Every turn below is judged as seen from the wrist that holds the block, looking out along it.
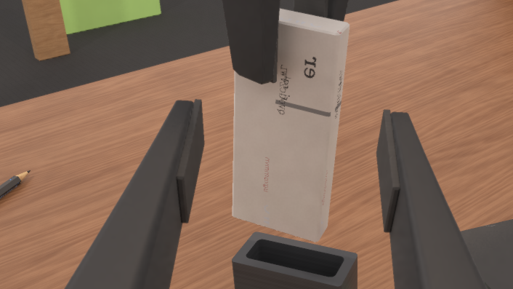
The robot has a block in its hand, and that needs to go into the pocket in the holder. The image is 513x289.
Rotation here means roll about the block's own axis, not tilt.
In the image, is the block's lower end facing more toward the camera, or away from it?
away

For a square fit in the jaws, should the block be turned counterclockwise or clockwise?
clockwise

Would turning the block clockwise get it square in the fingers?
yes
